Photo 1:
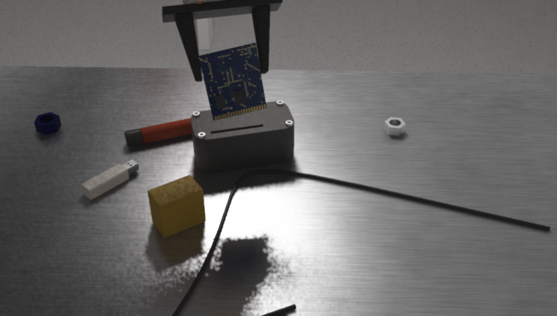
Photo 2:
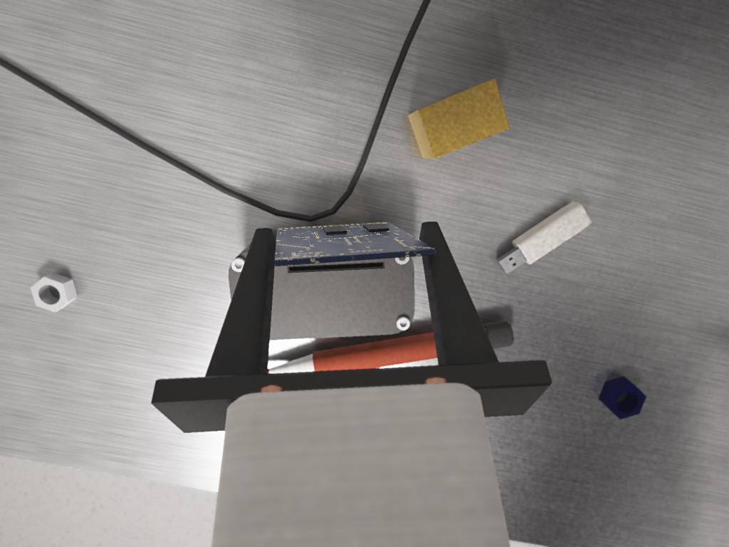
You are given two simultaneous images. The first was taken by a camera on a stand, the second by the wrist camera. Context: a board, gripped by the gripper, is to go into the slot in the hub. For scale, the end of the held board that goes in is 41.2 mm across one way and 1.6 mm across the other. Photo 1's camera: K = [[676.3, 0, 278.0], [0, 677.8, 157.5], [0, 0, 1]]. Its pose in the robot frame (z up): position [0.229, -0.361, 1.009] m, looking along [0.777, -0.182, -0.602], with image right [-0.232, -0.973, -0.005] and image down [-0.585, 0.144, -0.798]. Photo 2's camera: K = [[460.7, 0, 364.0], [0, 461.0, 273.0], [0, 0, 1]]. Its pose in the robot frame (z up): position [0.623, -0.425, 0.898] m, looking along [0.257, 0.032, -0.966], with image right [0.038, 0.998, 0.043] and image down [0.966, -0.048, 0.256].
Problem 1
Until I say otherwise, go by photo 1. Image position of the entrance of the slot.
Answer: [237, 128]
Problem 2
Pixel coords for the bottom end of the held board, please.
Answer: [240, 114]
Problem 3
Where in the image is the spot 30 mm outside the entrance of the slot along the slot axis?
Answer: [235, 97]
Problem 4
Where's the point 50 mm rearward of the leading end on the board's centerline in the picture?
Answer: [228, 56]
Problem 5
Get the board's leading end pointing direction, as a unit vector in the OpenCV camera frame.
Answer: [0.13, 0.77, 0.63]
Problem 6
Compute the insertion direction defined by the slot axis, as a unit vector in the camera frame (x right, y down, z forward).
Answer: [0.01, 0.80, 0.60]
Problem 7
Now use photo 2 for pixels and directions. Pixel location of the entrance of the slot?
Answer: [336, 267]
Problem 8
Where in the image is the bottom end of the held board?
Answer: [333, 227]
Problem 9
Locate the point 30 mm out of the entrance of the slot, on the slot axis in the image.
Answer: [335, 286]
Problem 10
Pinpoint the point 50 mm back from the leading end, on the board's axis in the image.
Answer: [354, 253]
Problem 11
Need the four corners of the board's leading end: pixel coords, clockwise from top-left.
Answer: [277, 228], [387, 221], [388, 226], [277, 232]
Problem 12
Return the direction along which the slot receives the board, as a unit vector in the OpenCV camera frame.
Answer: [-0.04, -0.26, 0.97]
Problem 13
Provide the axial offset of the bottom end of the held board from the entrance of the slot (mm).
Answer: 29 mm
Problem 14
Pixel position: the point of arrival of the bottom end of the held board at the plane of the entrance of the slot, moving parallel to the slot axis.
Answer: [335, 216]
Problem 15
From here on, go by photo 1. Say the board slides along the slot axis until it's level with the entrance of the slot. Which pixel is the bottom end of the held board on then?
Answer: [241, 144]
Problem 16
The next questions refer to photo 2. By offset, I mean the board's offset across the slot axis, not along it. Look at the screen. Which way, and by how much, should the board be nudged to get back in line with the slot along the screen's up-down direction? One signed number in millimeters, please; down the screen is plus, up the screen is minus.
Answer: +22 mm
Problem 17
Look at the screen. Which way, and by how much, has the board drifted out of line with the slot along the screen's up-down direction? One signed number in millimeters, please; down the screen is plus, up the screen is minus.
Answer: -22 mm
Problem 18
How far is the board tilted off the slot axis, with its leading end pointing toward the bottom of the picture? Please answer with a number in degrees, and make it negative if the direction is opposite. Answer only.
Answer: 1
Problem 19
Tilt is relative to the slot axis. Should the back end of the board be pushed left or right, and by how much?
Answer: Left, 7°
